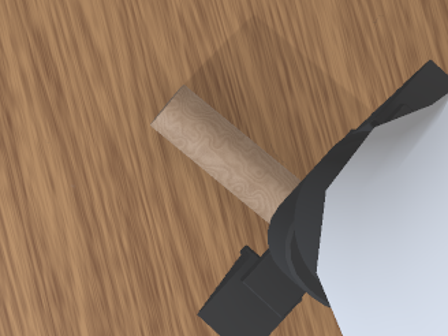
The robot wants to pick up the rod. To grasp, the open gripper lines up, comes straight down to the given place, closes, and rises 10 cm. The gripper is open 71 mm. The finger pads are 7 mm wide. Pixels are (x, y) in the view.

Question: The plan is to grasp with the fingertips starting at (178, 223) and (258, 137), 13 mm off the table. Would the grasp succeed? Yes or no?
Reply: Yes
